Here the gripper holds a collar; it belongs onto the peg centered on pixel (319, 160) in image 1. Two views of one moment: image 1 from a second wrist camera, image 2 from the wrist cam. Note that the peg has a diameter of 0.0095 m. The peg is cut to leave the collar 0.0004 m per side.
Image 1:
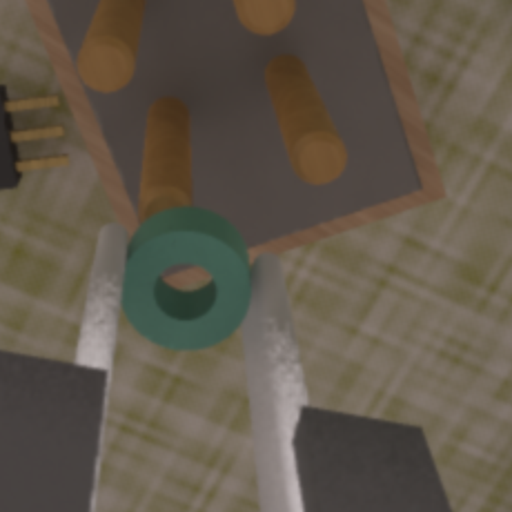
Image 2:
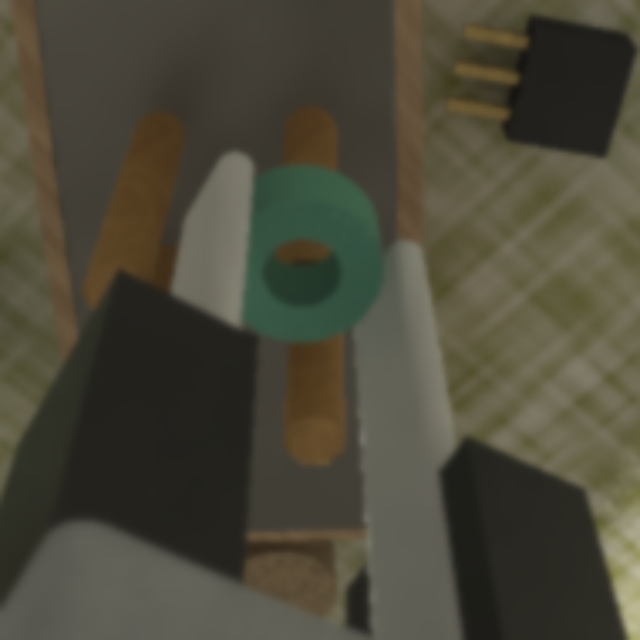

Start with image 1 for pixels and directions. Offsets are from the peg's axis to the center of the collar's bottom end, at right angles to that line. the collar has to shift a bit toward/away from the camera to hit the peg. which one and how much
toward, 14.2 mm
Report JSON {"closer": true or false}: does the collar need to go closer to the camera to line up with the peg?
{"closer": true}
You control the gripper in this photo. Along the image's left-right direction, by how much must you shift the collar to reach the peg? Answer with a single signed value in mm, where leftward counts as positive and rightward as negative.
-25.4 mm
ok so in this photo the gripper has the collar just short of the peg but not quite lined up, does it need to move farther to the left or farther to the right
farther to the right
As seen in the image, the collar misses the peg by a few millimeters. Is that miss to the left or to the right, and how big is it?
To the left, 25.4 mm
